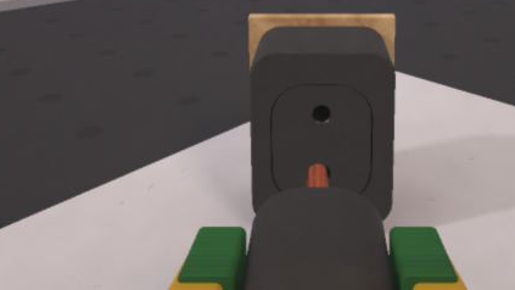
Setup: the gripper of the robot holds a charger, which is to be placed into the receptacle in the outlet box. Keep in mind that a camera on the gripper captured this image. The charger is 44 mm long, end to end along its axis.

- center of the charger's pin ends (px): (317, 210)
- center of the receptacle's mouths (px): (321, 144)
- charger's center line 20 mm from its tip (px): (317, 273)
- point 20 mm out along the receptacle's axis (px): (322, 181)
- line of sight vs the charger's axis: 33°
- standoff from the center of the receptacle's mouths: 39 mm
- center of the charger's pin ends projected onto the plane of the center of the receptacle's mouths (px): (317, 130)
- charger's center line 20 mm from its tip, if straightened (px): (317, 273)

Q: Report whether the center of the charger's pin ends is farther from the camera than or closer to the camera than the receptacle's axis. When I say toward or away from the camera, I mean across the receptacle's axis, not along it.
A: closer

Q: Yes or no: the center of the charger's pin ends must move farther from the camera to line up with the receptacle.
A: yes

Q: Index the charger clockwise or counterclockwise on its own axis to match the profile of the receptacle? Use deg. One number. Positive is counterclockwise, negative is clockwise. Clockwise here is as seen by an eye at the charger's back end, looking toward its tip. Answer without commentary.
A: 0

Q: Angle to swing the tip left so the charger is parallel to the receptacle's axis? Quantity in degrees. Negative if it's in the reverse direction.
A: 0

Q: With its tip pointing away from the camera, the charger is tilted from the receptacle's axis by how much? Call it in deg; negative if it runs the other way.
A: 0

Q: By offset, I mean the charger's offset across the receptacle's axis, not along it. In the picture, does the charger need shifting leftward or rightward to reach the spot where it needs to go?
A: It needs shifting rightward.
